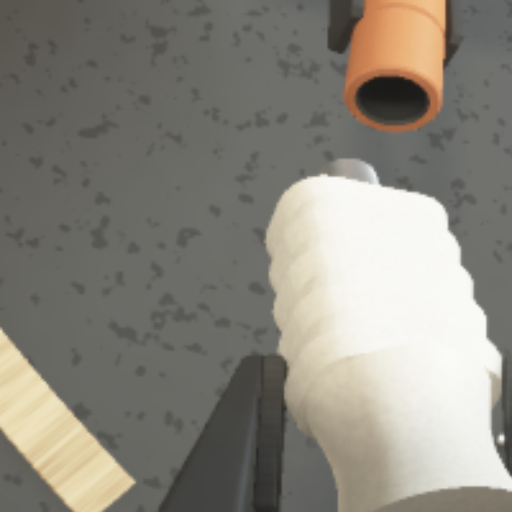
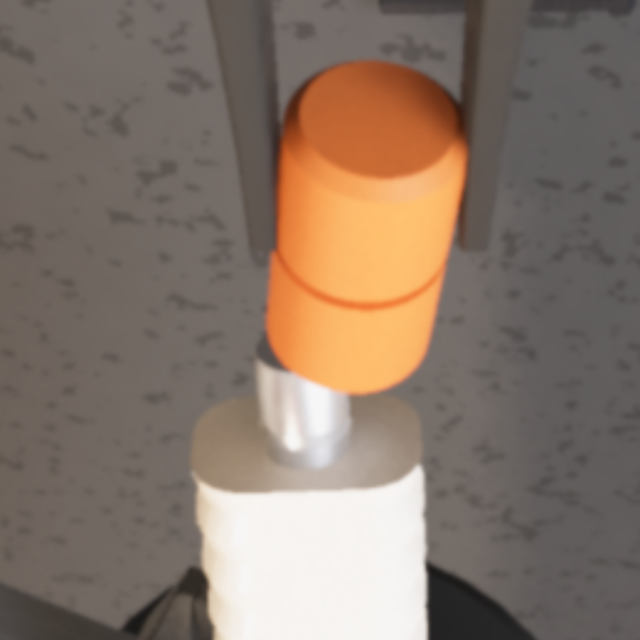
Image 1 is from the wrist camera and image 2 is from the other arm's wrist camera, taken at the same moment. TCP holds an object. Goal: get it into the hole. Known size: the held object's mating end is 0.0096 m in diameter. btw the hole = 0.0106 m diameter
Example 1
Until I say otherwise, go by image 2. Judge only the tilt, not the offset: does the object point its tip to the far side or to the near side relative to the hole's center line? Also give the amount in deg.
far side, 20.0°
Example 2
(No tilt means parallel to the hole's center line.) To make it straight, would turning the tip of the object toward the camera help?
Yes
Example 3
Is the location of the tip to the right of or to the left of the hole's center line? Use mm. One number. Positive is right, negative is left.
-4.5
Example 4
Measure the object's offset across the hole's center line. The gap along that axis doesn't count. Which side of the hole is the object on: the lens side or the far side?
the far side
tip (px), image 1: [345, 182]
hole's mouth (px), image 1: [392, 101]
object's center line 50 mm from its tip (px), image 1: [411, 449]
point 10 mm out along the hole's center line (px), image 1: [387, 150]
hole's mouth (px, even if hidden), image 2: [347, 327]
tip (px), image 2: [299, 347]
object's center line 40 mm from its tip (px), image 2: [320, 628]
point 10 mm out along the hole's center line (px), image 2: [339, 385]
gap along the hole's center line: 13.0 mm
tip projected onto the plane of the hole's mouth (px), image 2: [308, 270]
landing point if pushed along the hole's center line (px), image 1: [354, 118]
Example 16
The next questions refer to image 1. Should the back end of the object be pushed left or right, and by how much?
Left, 12.8°
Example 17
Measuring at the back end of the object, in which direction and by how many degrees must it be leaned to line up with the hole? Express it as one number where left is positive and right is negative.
+12.8°
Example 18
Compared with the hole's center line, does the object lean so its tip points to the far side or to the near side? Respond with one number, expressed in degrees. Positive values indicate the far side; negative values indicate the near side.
17.8
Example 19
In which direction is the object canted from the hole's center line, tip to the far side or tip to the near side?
far side
